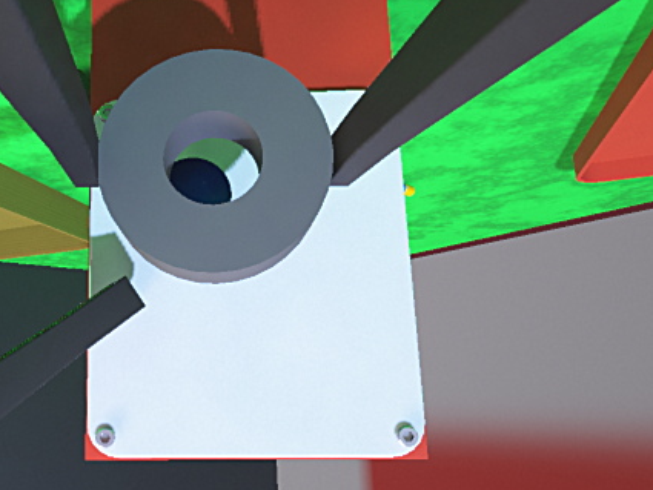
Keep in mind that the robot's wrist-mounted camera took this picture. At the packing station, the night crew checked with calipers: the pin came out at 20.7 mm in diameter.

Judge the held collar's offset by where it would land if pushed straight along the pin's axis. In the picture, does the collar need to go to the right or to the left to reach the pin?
It needs to go to the left.
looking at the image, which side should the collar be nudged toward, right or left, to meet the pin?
left
